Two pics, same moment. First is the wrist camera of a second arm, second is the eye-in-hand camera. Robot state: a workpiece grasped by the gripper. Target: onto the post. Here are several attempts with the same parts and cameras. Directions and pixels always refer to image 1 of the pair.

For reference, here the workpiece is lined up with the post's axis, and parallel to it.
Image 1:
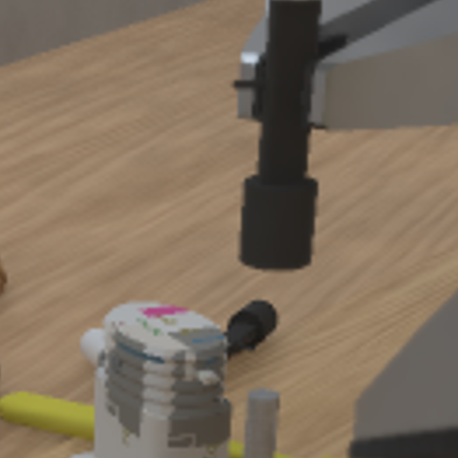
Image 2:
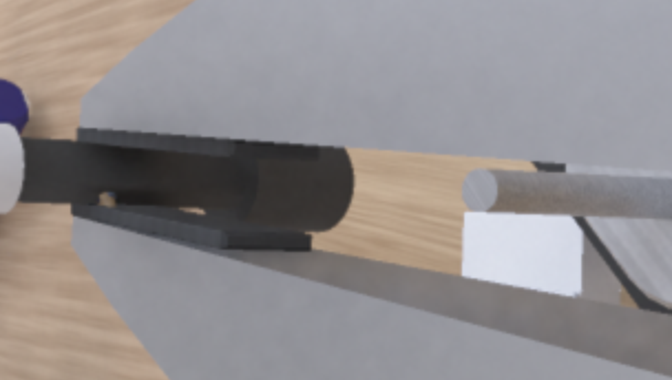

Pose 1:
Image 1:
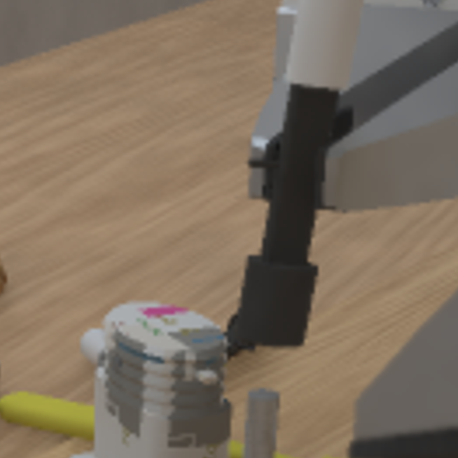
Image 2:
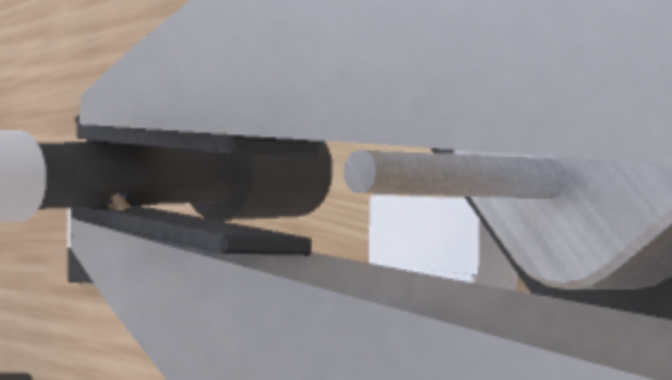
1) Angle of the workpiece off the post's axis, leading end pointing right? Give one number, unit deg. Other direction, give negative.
-6

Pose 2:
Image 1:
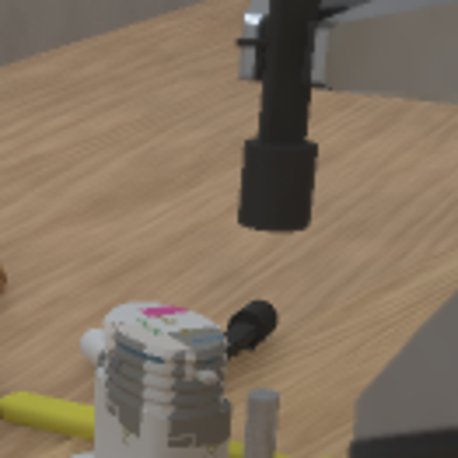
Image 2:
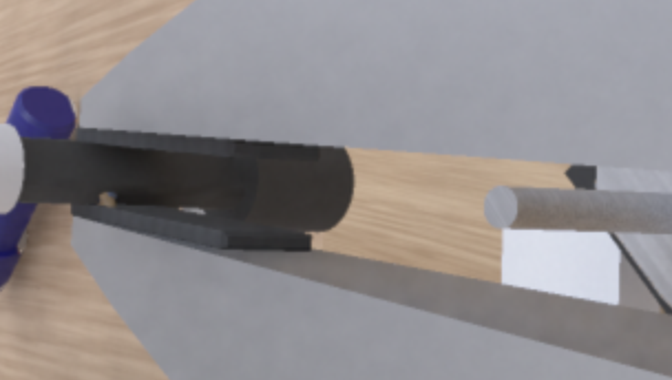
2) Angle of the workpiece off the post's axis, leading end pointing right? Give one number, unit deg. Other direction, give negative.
-1

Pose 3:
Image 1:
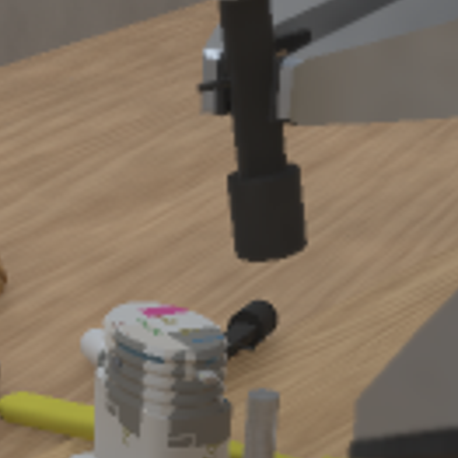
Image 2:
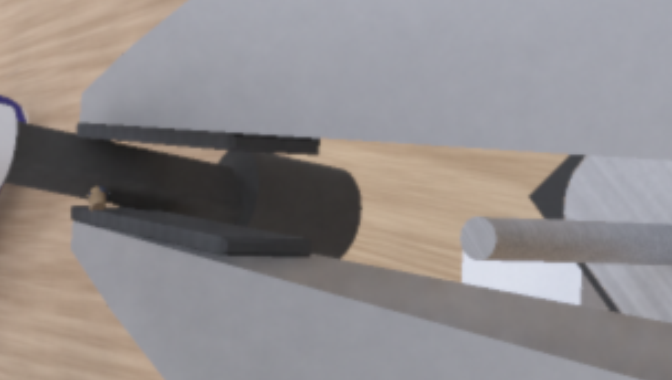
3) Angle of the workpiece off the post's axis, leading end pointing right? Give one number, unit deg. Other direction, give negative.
10

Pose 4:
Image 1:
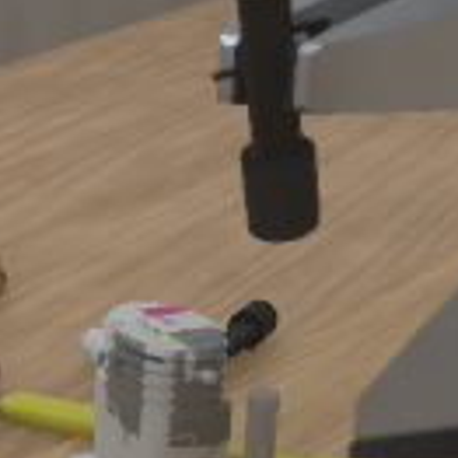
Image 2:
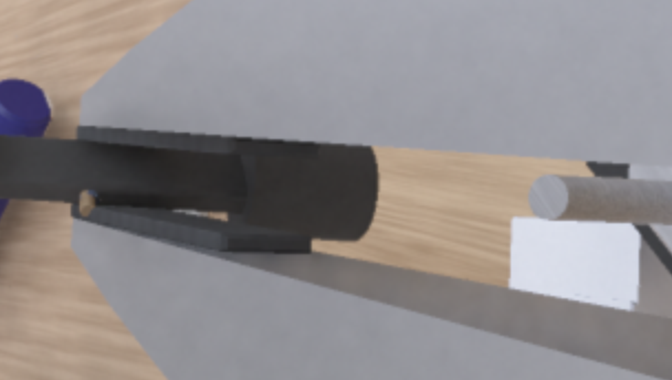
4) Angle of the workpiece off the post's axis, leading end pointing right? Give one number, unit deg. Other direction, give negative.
9
